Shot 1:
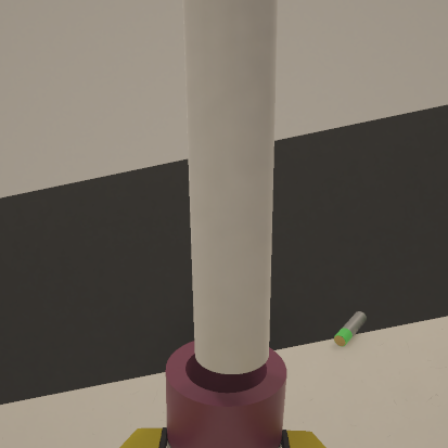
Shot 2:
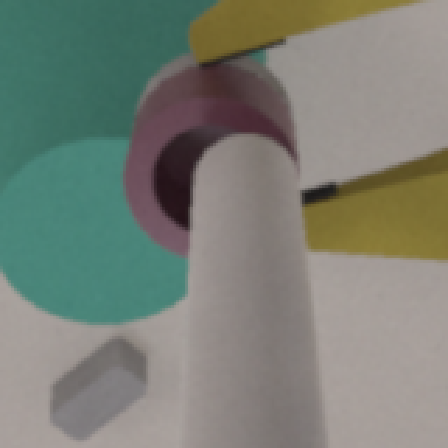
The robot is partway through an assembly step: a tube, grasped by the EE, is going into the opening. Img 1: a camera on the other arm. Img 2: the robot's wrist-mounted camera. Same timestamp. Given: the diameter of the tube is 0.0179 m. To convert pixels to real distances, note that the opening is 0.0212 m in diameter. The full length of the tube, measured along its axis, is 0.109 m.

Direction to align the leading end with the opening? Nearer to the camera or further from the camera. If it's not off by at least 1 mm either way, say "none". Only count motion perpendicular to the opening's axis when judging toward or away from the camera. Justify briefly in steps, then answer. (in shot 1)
Shot 1: leading end at (231, 352), opening at (226, 367)
Shot 2: leading end at (246, 182), opening at (211, 181)
Let g be the gap along the axis, d the offset away from shot 1's camera, and s the offset to the right in shot 1
s ≈ 1.3 mm
In shot 1 it looks 3.6 mm out along the axis: 0.83 g + 0.56 d = 3.6
In shot 2 it looks 6.0 mm across the axis (right is positive): -0.93 d - 0.36 s = 6.0
Solving: g = 9.0 mm, d = -7.0 mm
Final answer: further
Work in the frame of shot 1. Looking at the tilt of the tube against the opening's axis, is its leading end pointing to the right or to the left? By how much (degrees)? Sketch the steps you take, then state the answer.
Leading end at (231, 352)
50 mm back along its center line: (231, 146)
If it were straight, that would be at (238, 146)
The difference has a component of 7.9 px to the left
At about 4.82 px/mm, that's 7.9 / 4.82 = 1.6 mm
Its tail end leans asin(1.6 / 50) = 2° that way, so its leading end points to the right
Final answer: 2° right
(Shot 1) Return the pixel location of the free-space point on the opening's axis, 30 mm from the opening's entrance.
(229, 261)
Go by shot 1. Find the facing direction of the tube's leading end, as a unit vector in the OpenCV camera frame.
[0.01, 0.93, 0.37]
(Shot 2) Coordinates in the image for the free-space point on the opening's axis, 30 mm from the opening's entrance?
(206, 251)
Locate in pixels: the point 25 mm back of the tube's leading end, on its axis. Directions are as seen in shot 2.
(248, 248)
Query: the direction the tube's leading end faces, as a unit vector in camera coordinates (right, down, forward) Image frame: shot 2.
[-0.01, -0.34, 0.94]
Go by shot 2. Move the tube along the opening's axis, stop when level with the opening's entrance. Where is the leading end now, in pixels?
(246, 163)
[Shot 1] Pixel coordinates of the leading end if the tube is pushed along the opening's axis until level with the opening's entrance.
(230, 383)
